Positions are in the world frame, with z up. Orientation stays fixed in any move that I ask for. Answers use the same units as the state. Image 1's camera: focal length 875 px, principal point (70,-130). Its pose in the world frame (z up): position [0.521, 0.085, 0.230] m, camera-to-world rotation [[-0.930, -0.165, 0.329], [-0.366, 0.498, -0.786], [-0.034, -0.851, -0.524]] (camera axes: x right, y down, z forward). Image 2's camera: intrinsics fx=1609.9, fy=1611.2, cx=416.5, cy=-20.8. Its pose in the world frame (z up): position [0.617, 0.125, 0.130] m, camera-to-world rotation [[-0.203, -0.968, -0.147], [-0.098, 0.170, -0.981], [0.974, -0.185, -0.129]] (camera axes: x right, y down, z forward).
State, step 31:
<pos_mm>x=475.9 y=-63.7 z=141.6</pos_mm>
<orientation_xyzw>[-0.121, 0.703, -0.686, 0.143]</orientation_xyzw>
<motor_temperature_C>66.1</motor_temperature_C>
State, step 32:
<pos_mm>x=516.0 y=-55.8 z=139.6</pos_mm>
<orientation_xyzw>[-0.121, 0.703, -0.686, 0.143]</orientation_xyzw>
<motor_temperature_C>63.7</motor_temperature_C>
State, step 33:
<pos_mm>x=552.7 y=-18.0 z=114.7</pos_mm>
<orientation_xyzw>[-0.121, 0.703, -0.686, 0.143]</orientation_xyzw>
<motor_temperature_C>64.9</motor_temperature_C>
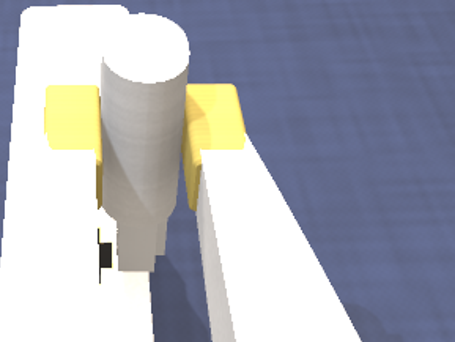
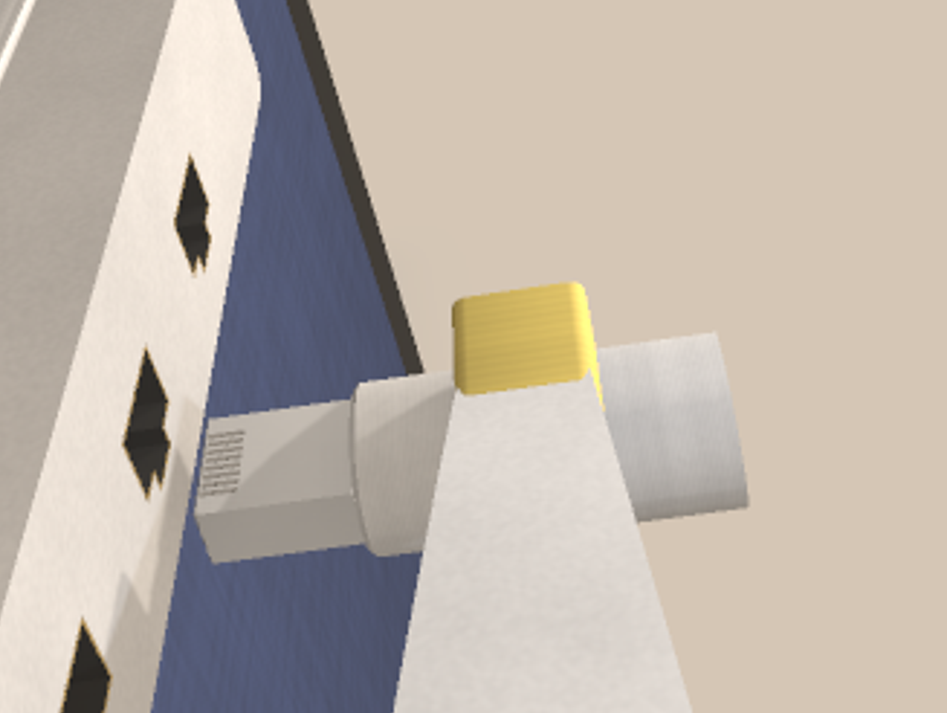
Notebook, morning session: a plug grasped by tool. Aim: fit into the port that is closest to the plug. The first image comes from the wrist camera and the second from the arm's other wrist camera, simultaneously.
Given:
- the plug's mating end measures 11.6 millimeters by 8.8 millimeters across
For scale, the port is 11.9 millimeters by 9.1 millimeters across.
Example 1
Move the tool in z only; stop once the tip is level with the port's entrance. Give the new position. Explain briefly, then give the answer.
Now at x=552.7 y=-18.0 z=114.7
Move by x=0.0 y=0.0 z=-3.0
x: 552.7 + 0.0 = 552.7
y: -18.0 + 0.0 = -18.0
z: 114.7 - 3.0 = 111.7
=> x=552.7 y=-18.0 z=111.7

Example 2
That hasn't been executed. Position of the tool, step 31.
x=475.9 y=-63.7 z=141.6
